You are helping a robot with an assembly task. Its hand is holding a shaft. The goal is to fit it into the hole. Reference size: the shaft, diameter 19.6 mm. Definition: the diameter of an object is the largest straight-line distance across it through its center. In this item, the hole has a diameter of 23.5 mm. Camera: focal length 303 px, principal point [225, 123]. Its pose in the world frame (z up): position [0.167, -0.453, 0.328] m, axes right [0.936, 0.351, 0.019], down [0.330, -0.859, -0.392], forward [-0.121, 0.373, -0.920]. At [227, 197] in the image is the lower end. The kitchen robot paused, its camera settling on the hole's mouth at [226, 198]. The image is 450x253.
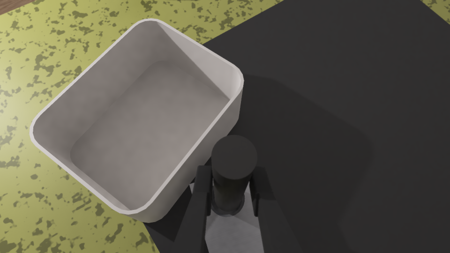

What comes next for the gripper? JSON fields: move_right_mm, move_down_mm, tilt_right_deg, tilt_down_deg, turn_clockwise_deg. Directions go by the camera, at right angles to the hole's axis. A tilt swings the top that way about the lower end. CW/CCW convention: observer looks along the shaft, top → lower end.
{"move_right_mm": -1.0, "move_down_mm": -0.1, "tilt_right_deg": 0, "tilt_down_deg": 0, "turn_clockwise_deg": 0}
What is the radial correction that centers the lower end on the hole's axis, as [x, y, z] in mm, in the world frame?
[-1.0, -0.2, 0.0]
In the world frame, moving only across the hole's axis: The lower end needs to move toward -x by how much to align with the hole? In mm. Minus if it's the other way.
1.0
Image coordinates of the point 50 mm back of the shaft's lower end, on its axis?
[230, 183]
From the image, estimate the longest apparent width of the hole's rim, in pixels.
32 px
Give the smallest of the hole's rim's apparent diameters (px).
31 px
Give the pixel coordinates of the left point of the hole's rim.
[210, 197]
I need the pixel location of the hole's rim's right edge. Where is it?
[242, 198]
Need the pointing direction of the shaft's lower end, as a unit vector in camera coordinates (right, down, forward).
[-0.02, 0.39, 0.92]
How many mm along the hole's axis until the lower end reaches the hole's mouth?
Can't tell exactly from nearly end-on: probably 0 to 13 mm. A side view would help.
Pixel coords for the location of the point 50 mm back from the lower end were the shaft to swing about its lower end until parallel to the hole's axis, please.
[230, 184]
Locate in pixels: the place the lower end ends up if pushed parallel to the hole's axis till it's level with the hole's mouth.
[227, 198]
